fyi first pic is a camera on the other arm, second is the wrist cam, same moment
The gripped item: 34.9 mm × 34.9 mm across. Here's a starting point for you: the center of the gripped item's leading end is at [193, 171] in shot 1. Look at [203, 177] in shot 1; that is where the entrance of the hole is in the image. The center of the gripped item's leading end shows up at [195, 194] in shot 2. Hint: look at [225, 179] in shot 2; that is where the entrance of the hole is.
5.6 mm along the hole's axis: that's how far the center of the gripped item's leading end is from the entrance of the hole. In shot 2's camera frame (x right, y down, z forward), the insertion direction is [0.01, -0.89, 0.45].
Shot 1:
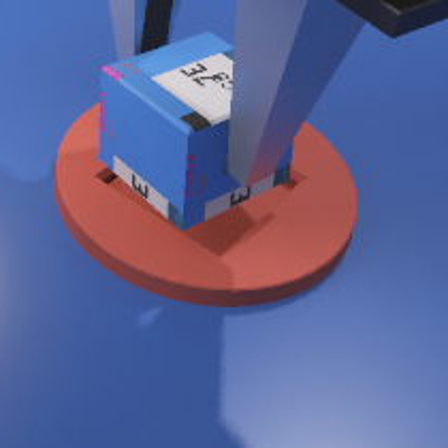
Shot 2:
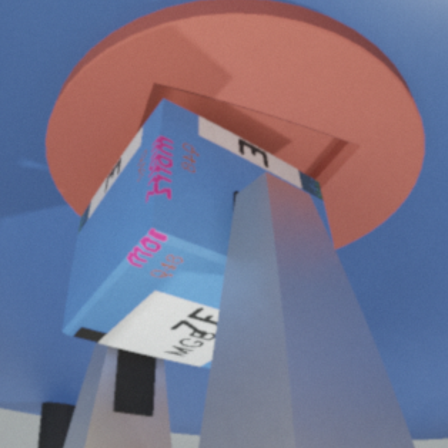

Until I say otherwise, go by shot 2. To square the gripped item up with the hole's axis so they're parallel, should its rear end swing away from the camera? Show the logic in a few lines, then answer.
Leading end at [195, 194]
20 mm back along its center line: [195, 280]
If it were straight, that would be at [190, 285]
The difference has a component of 5.0 px toward the camera
At about 2.43 px/mm, that's 5.0 / 2.43 = 2.1 mm
Its rear end leans asin(2.1 / 20) = 6° that way, so its leading end points away from the camera
So: yes
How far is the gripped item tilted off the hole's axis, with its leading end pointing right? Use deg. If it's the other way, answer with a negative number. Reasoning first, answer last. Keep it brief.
Leading end at [195, 194]
20 mm back along its center line: [195, 280]
If it were straight, that would be at [190, 285]
The difference has a component of 4.9 px right
At about 5.69 px/mm, that's 4.9 / 5.69 = 0.9 mm
Its rear end leans asin(0.9 / 20) = 3° that way, so its leading end points left
So: -3
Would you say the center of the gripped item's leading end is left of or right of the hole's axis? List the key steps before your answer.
Leading end at [195, 194], hole at [225, 179]
Gap along the axis ≈ 5.6 mm
Pushed straight in, it lands at [196, 173]
Its miss has a component of 28.9 px left
Scale that way ≈ 4.8 px/mm
Offset = 28.9 / 4.8 = 6.0 mm
So: left
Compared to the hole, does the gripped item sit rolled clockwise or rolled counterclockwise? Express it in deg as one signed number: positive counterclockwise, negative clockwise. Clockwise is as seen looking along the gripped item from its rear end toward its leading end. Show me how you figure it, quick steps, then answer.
Across its leading end, its midline runs from [120, 163] to [259, 223]
Matched to the hole, that would run from [113, 178] to [270, 211]
So it's rolled about 15° clockwise
So: -15
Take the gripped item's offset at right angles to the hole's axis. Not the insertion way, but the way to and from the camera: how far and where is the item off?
1.8 mm too close to the camera
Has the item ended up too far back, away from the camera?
No
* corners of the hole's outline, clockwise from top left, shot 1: [102, 176], [188, 114], [300, 178], [221, 251]
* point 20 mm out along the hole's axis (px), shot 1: [215, 116]
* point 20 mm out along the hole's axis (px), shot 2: [224, 263]
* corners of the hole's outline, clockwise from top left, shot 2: [160, 91], [349, 148], [267, 239], [121, 209]
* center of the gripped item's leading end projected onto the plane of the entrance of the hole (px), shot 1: [190, 188]
